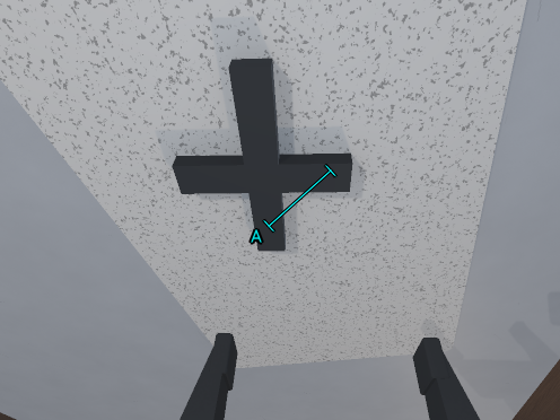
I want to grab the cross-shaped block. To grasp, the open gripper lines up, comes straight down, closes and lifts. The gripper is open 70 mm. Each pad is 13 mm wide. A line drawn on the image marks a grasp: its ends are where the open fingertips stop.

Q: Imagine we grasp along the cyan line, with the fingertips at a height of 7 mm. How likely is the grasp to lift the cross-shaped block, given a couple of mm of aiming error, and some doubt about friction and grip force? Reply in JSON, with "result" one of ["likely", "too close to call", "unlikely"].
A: {"result": "unlikely"}
